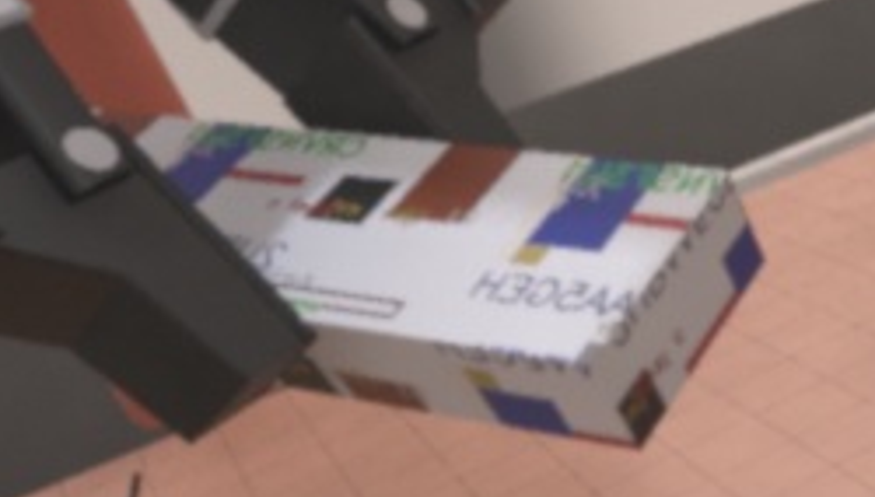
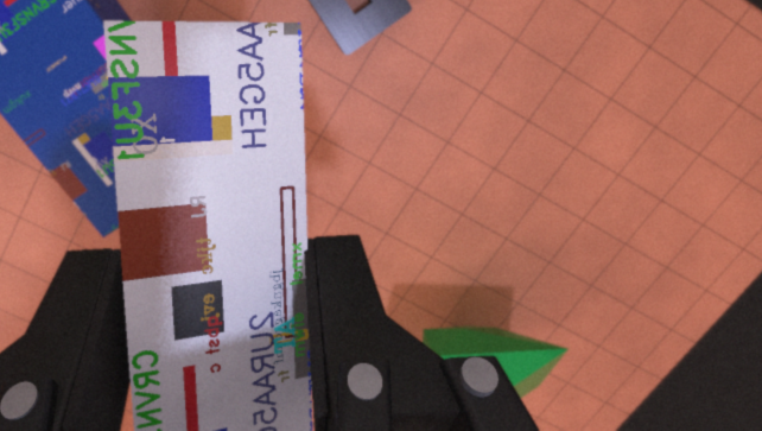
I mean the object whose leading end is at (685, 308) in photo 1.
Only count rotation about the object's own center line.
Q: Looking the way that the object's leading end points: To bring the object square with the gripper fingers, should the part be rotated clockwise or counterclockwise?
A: counterclockwise
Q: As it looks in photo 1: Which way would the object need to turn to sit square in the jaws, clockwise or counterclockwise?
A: clockwise
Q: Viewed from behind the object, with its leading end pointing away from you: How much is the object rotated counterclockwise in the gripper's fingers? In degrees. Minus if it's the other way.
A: -16
